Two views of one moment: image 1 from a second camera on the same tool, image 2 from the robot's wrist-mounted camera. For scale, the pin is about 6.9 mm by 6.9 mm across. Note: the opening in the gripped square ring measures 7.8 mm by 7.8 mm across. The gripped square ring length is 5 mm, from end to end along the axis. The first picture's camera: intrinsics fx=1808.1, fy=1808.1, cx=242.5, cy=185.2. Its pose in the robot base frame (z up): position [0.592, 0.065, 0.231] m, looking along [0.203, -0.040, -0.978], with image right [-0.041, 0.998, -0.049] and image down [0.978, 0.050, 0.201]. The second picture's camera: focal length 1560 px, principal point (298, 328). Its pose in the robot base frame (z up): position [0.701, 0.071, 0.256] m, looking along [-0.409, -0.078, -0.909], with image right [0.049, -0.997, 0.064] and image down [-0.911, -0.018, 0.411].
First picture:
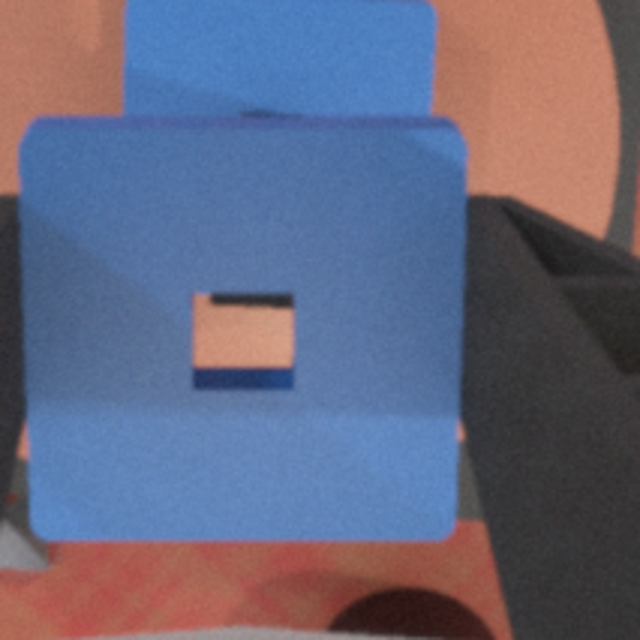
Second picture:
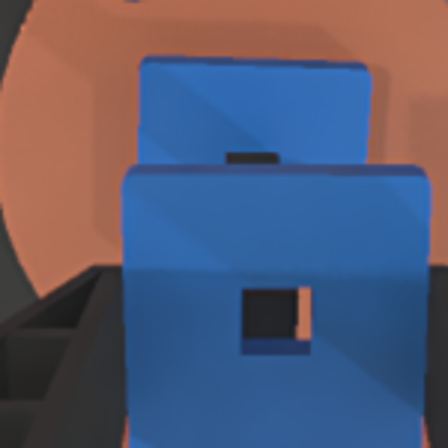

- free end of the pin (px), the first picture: (253, 266)
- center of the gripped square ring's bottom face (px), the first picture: (243, 320)
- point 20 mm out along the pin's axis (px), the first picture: (241, 336)
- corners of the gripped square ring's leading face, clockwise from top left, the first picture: (24, 114), (461, 114), (447, 513), (38, 513)
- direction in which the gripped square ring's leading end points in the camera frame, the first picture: [0.00, -0.27, 0.96]
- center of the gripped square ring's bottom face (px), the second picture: (275, 306)
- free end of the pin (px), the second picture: (268, 322)
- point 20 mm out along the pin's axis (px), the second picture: (277, 401)
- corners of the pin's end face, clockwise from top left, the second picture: (239, 294), (299, 296), (296, 350), (237, 349)
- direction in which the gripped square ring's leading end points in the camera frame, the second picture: [-0.01, -0.35, 0.94]
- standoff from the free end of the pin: 3.5 mm
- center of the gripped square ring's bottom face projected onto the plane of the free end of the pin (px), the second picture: (274, 294)
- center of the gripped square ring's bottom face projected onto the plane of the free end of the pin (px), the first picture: (245, 308)
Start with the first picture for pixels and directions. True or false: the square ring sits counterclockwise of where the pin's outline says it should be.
True.
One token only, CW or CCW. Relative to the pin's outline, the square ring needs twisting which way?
CW
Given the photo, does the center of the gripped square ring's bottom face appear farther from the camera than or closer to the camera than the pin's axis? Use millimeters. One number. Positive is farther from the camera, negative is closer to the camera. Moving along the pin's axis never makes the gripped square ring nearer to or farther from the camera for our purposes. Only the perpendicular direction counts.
3.6
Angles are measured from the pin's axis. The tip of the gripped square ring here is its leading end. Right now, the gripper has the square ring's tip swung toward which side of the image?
Left
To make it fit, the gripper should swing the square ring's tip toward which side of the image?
Right
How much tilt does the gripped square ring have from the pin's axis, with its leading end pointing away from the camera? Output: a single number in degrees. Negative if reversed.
-3
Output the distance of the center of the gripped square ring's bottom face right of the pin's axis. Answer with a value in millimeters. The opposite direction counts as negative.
-0.1
